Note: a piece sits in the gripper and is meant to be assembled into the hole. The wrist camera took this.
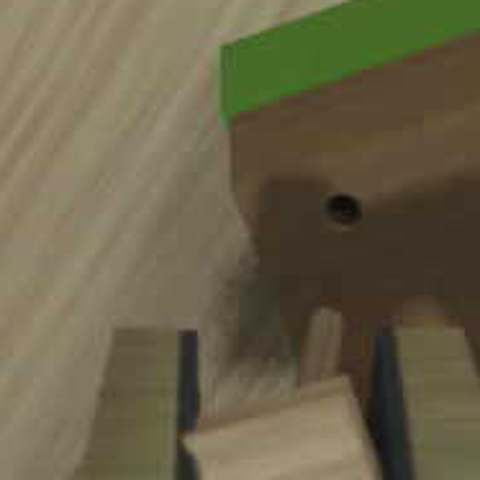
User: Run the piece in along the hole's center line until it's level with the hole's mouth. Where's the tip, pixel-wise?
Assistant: (308, 203)
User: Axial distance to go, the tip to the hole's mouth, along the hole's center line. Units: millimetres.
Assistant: 30.3 mm
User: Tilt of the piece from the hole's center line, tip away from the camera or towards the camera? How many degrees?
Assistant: Away, 14 degrees
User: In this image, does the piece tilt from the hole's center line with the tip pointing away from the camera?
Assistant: Yes
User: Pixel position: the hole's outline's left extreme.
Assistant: (326, 215)
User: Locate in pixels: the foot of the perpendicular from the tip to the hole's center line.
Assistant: (369, 336)
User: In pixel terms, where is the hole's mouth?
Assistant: (343, 212)
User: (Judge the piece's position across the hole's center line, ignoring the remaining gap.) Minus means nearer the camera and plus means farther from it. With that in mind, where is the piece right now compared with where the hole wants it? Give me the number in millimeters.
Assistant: -2.4 mm
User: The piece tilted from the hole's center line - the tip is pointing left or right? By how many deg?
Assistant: Right, 8 degrees
